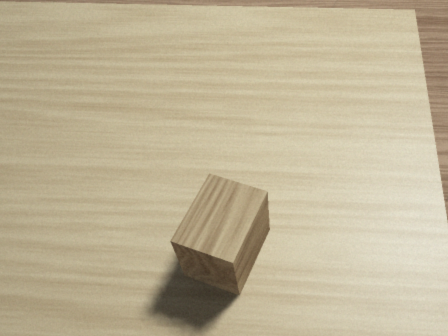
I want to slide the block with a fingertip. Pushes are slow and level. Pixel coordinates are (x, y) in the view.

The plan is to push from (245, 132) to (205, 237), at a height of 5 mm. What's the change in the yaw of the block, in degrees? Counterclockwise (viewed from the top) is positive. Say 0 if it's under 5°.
32
